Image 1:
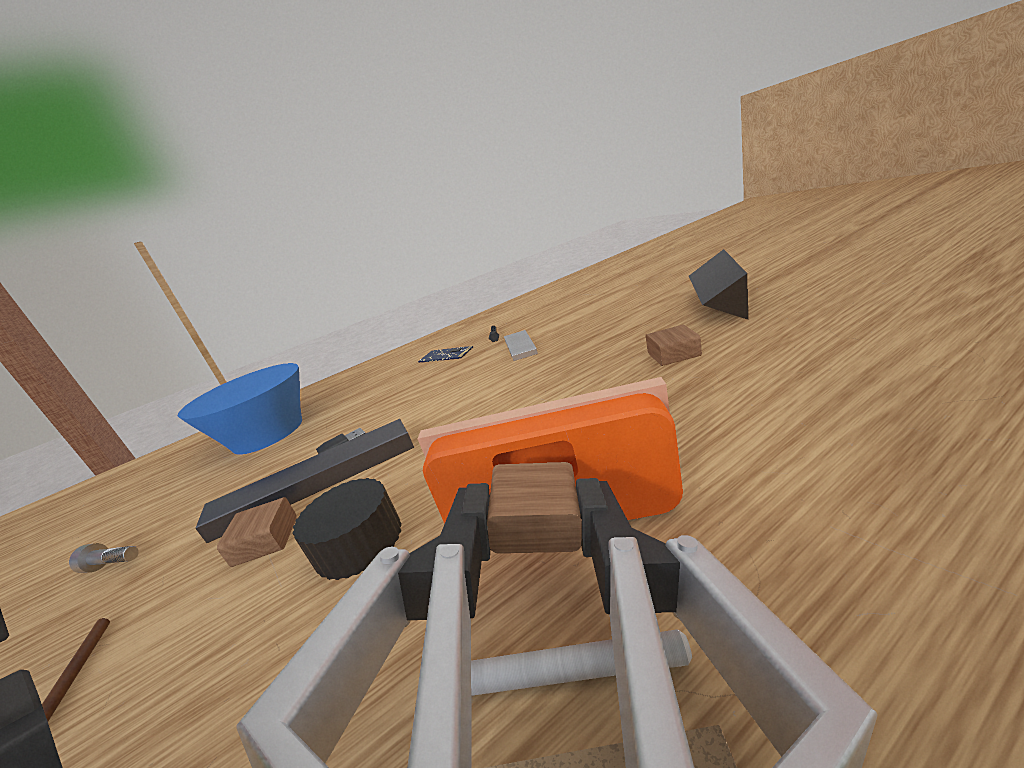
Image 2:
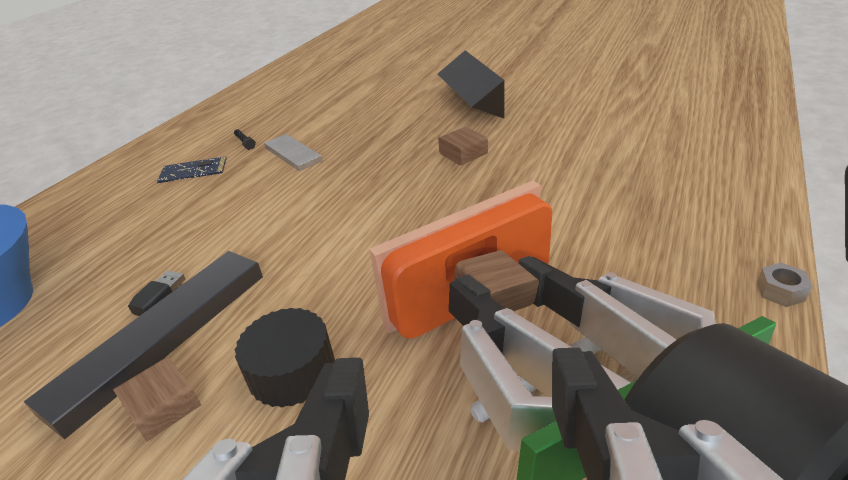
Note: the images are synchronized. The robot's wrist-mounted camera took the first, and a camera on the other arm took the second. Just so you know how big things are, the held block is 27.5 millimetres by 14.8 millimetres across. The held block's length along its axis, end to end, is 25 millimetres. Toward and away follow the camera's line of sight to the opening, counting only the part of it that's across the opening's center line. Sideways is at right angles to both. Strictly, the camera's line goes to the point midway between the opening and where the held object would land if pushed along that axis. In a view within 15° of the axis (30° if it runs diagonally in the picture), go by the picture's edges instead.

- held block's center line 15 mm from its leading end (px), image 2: (498, 286)
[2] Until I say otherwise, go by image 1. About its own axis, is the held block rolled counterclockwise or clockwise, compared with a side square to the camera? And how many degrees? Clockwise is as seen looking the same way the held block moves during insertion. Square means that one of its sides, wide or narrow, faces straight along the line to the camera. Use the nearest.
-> 1.3 degrees counterclockwise
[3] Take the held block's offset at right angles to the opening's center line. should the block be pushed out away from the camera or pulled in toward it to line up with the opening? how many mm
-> pulled in toward the camera, 0.7 mm
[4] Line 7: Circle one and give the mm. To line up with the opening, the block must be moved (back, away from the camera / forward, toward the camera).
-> Forward, toward the camera, 0.7 mm
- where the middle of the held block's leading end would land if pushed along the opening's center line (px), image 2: (469, 260)
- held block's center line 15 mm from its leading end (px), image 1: (533, 510)
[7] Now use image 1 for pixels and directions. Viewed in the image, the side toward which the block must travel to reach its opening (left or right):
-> Right
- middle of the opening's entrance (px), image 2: (471, 258)
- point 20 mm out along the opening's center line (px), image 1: (536, 503)
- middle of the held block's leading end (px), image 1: (533, 480)
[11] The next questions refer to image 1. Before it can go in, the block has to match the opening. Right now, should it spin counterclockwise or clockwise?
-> counterclockwise
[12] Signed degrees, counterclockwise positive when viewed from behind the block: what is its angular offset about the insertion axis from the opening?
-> -11.1
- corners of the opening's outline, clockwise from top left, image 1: (489, 455), (571, 438), (580, 476), (502, 492)
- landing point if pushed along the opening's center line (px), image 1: (532, 468)
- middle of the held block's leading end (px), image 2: (478, 268)
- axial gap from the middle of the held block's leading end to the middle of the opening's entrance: 7.4 mm
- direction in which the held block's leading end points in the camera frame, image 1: [0.04, -0.44, 0.90]
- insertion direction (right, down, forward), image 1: [0.03, -0.44, 0.90]
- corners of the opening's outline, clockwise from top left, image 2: (444, 256), (496, 233), (497, 260), (446, 284)
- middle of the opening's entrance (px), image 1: (535, 466)
